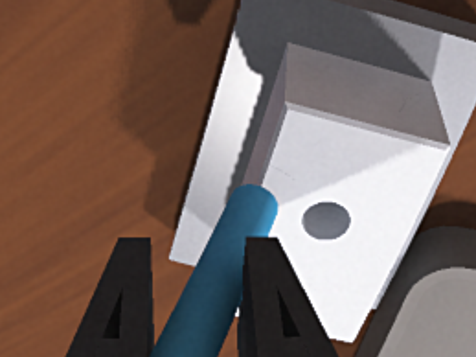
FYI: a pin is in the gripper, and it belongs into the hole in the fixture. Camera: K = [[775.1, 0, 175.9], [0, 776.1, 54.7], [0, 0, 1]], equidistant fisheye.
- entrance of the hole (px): (326, 221)
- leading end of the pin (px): (254, 204)
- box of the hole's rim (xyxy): [301, 201, 350, 240]
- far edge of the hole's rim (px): (324, 240)
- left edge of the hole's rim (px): (301, 220)
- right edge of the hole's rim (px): (350, 222)
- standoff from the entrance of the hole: 3.1 mm
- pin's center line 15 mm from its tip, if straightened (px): (245, 281)
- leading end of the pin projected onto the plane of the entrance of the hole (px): (255, 190)
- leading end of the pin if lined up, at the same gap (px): (326, 235)
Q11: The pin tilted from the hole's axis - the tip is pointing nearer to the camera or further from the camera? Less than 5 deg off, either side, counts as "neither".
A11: neither
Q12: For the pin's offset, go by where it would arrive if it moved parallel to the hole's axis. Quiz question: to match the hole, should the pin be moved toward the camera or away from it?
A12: Away from it
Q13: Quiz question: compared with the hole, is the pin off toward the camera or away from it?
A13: Toward it
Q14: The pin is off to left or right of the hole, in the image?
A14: Left
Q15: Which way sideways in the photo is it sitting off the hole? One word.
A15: left
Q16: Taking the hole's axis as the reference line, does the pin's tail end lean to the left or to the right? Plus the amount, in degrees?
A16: left, 11.7 deg
